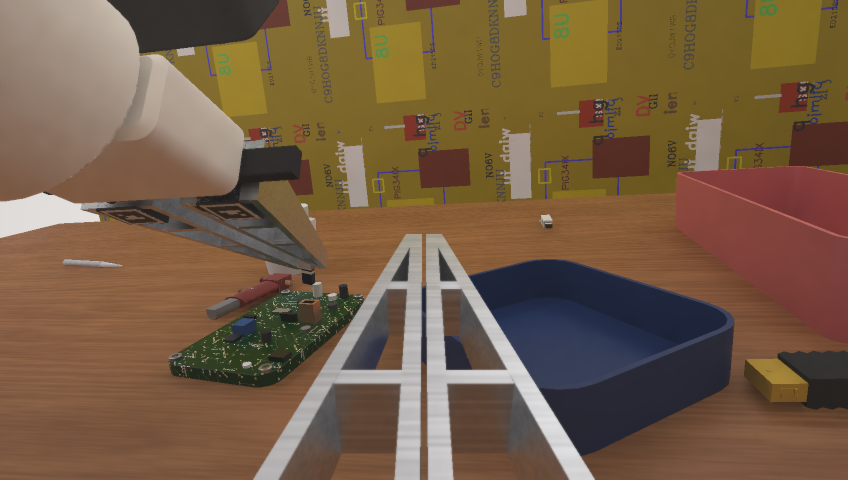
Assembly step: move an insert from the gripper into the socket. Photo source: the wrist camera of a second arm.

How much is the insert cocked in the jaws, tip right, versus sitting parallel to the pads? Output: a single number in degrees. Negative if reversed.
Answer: -8
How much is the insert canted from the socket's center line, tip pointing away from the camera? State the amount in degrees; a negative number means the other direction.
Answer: 9
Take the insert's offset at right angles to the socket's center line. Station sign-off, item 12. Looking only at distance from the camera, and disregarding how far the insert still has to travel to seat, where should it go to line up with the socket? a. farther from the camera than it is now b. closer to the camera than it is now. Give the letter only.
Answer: b
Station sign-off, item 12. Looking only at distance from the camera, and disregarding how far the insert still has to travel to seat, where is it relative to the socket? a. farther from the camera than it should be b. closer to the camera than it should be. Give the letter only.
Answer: a
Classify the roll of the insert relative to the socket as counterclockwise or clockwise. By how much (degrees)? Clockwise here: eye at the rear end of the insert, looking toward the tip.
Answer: Hard to tell from this view: probably between 12° clockwise and 29° counterclockwise. I'd look again from closer, or from another side.
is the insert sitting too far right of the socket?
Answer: yes
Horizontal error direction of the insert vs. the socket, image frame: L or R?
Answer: R
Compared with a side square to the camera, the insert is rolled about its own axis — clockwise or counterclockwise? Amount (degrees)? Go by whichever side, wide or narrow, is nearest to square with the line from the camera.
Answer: Unclear from this view: probably between 67° clockwise and 26° clockwise. A closer look or another angle would help.
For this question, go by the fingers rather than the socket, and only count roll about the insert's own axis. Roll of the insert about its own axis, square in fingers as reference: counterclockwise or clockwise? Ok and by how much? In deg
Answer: Unclear from this view: somewhere between 19° clockwise and 22° counterclockwise. A closer look or another angle would help.
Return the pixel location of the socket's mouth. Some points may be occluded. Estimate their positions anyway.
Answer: (308, 301)
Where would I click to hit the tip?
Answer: (308, 283)
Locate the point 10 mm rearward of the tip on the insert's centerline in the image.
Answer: (307, 267)
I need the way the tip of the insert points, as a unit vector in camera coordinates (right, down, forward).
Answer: [-0.03, 0.93, 0.37]
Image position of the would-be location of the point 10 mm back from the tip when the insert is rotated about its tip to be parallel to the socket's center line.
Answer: (306, 267)
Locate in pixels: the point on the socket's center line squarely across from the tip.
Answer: (306, 285)
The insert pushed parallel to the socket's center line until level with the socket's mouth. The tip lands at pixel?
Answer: (311, 299)
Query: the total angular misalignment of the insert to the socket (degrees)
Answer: 10°
